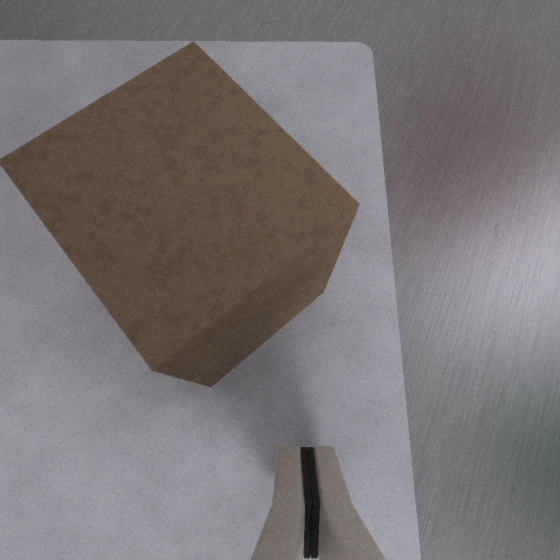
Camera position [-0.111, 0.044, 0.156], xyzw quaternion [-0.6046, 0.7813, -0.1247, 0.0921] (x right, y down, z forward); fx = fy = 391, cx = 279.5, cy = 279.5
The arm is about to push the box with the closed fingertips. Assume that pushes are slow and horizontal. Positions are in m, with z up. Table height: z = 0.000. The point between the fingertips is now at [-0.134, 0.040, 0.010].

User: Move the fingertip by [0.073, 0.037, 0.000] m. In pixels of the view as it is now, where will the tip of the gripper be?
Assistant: [163, 297]

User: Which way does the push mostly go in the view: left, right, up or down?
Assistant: up

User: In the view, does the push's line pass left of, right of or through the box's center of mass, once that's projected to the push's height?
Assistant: Left of it

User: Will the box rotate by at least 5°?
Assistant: Yes
